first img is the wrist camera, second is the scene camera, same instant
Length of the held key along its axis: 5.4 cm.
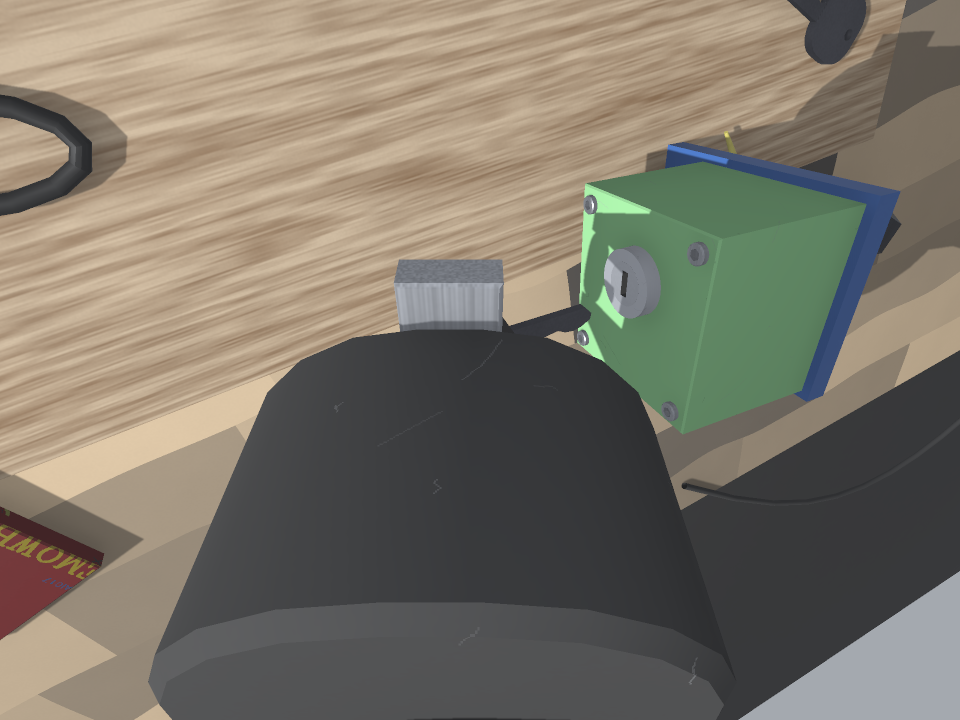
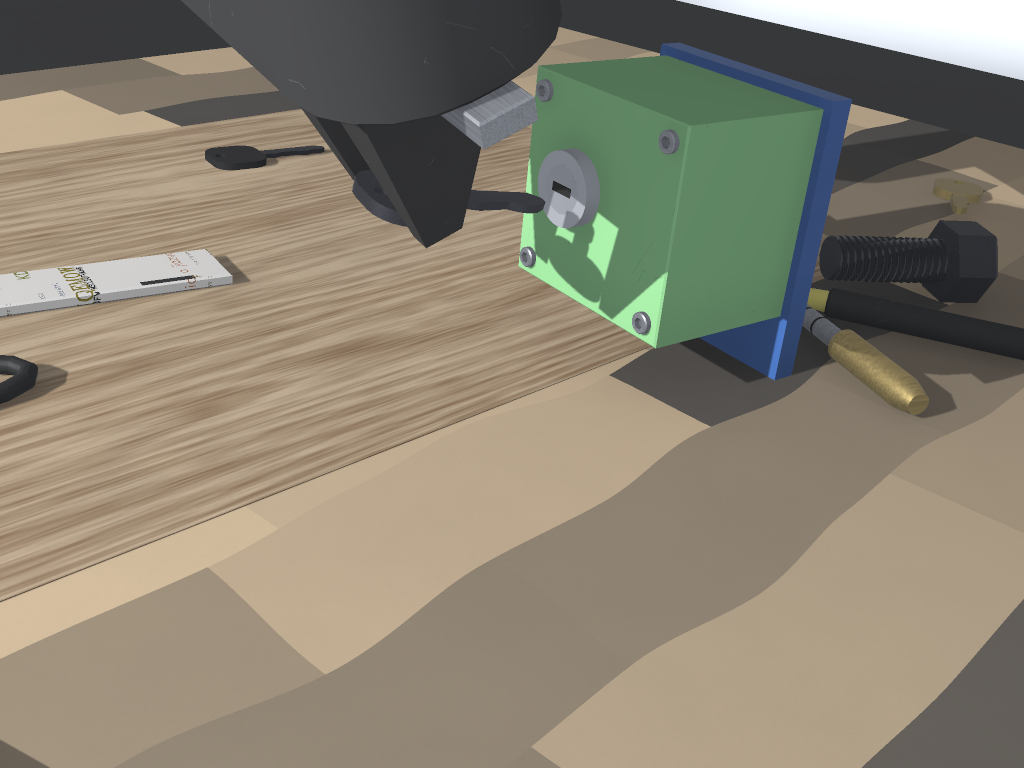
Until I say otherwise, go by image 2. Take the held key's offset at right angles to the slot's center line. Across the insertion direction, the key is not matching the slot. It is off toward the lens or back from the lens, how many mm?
Toward the lens, 6.4 mm.

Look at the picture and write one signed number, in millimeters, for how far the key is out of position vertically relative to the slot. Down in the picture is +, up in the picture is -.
+2.9 mm

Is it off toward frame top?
No

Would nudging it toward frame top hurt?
No

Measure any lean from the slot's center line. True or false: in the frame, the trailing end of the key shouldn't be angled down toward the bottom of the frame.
False

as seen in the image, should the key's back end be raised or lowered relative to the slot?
it should be lowered.

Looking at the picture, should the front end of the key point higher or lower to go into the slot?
higher

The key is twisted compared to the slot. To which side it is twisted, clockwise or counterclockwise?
Clockwise
